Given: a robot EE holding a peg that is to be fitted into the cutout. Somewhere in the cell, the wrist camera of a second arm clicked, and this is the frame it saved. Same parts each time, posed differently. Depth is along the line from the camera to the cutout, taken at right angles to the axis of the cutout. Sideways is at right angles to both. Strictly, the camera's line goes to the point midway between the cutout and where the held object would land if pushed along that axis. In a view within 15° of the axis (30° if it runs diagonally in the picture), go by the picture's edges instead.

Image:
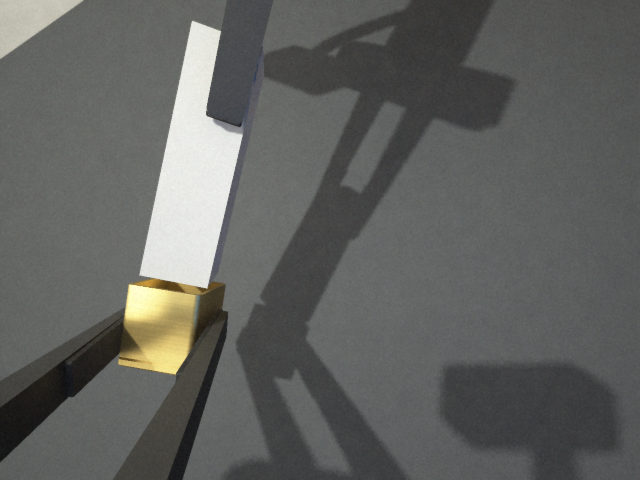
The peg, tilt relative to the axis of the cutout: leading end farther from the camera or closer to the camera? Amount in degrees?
farther, 7°

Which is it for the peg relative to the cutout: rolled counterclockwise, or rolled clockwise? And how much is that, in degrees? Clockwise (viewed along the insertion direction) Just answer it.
counterclockwise, 13°

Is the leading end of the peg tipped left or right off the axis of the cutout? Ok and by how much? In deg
left, 4°
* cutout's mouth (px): (182,283)
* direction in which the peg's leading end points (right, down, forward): [-0.25, 0.96, 0.09]

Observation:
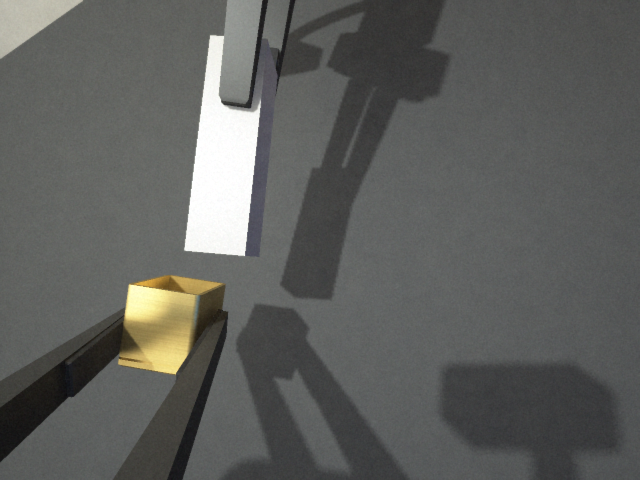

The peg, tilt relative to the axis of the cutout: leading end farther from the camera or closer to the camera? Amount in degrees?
closer, 6°

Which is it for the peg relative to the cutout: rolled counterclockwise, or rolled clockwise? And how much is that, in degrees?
0°

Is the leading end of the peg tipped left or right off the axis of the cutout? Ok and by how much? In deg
right, 2°
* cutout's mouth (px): (182,283)
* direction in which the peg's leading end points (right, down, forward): [-0.09, 0.99, -0.07]

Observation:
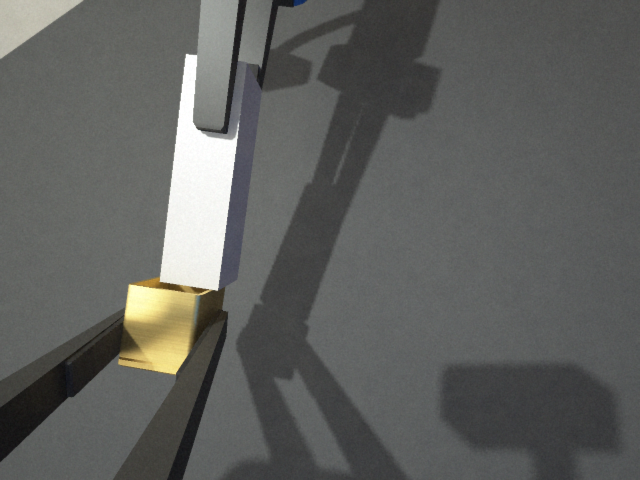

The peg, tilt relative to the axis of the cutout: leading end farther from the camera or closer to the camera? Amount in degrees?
farther, 2°

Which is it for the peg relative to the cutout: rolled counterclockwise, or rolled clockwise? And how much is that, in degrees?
0°

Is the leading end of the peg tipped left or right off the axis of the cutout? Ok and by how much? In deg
right, 1°
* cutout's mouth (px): (182,283)
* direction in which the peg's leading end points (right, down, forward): [-0.14, 0.99, 0.05]
